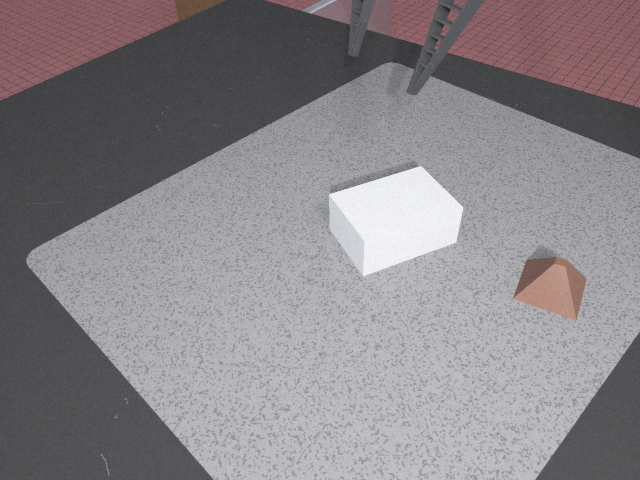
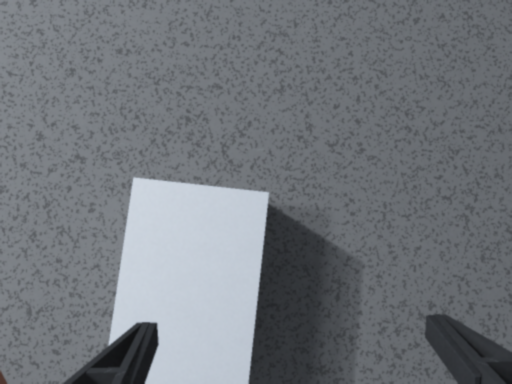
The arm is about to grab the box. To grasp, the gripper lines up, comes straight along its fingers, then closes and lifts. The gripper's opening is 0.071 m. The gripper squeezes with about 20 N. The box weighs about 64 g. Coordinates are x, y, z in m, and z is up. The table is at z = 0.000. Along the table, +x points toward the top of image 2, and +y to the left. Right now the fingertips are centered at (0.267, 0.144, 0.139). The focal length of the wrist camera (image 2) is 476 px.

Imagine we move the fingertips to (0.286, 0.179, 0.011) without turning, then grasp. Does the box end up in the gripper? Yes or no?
No
